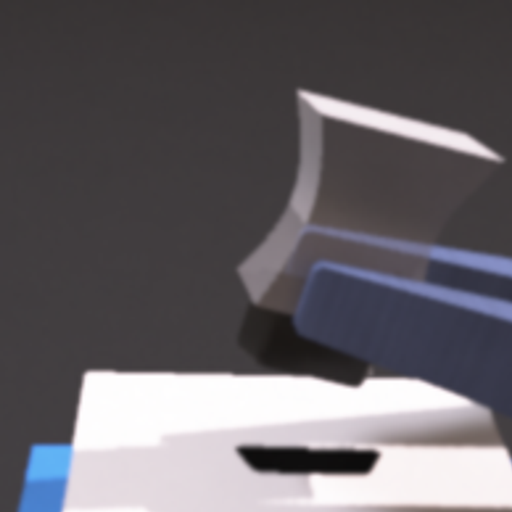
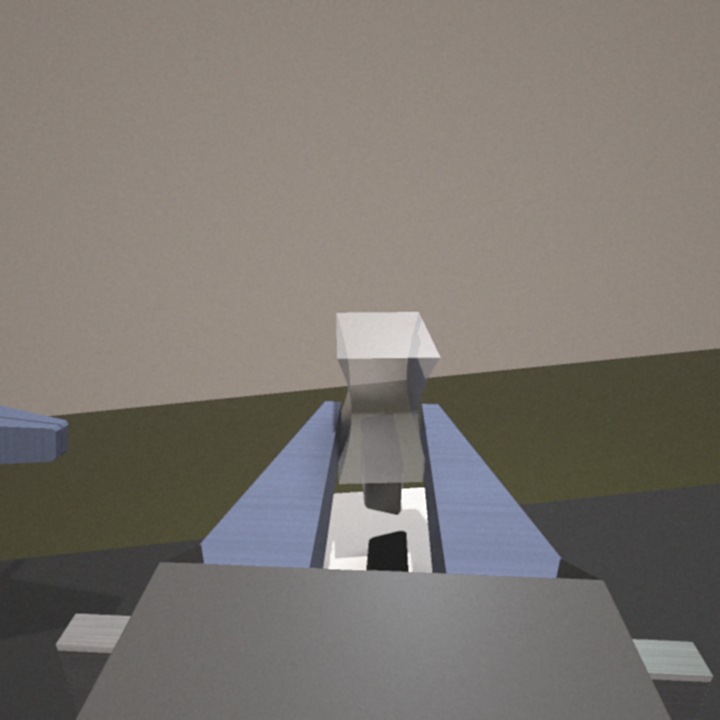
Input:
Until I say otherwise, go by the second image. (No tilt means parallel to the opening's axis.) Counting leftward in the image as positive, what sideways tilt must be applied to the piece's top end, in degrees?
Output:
6°
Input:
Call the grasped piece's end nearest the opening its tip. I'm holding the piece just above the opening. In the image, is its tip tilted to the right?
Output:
No
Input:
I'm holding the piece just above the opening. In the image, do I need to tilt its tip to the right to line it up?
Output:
Yes
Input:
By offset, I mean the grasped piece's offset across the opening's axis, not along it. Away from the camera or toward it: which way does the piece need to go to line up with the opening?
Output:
toward
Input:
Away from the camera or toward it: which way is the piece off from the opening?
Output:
away
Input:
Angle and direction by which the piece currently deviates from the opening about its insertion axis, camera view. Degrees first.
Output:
5° counterclockwise
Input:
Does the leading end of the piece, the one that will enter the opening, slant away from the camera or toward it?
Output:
away
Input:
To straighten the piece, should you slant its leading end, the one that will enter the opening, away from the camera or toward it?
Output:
toward
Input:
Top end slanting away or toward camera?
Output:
toward
